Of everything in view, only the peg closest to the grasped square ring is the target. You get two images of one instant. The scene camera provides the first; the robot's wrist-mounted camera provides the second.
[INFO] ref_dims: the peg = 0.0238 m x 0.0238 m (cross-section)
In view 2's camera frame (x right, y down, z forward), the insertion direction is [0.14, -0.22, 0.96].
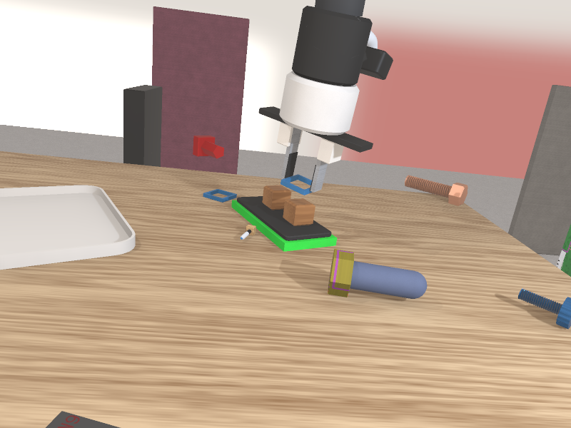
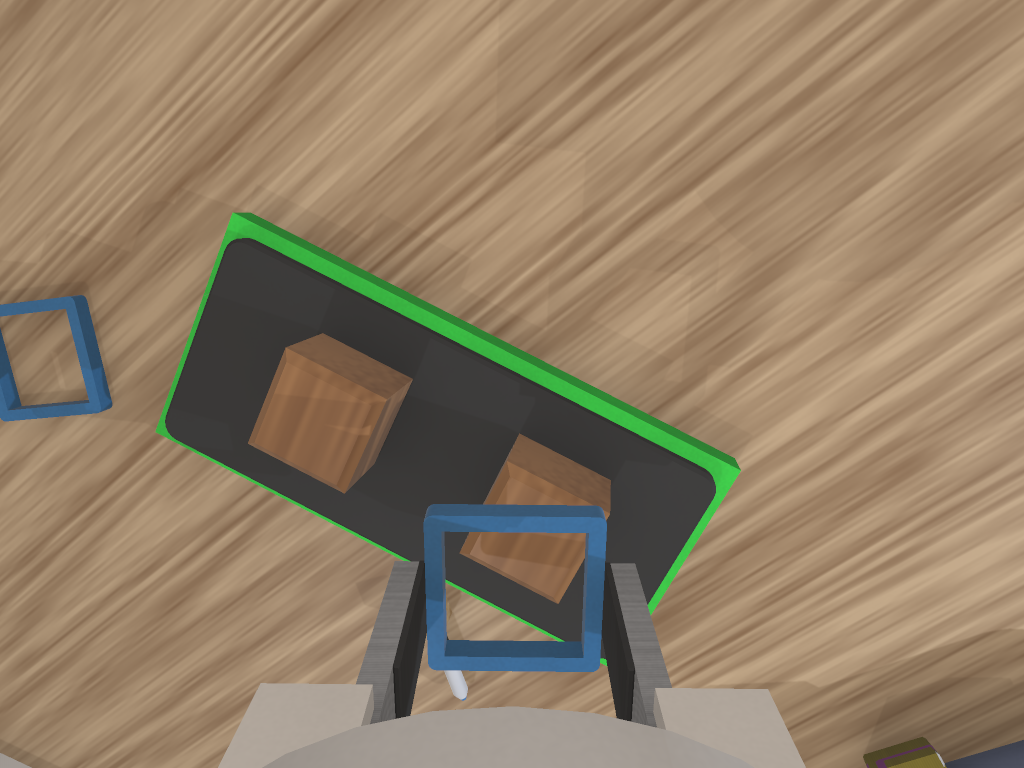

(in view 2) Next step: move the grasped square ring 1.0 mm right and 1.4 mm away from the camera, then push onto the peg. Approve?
Not yet. That move goes the wrong way. Swing the grasped square ring's tail end 8° left, pivoting on its leading end. Turn it 25° clockwise, as seen from its tail end. Shift the grasped square ring 1.0 mm right and 1.4 mm towards the camera. Then guide it straight on.
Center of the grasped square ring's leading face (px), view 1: (300, 186)
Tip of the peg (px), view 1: (300, 201)
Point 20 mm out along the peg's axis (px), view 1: (302, 183)
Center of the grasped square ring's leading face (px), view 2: (514, 581)
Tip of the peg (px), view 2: (531, 538)
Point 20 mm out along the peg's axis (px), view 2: (519, 586)
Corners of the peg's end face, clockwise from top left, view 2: (510, 476), (596, 521), (553, 597), (469, 554)
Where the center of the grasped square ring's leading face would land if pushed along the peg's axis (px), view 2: (525, 542)
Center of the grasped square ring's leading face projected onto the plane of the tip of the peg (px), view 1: (298, 201)
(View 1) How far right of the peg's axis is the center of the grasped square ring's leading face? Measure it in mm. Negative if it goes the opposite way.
-1.7
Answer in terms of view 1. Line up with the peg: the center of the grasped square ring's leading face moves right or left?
Right
